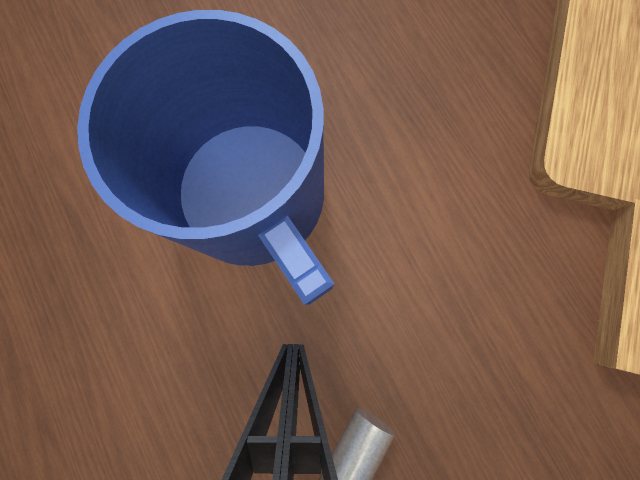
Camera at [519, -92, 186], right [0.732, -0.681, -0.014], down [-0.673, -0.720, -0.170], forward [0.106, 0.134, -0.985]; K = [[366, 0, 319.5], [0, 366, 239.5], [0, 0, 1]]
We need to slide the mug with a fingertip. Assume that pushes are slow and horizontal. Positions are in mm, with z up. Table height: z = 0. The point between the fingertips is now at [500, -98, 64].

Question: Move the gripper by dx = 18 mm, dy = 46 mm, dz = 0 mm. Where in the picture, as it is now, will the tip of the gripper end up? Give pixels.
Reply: [244, 218]

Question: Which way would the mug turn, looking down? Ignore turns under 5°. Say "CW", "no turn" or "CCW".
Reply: no turn
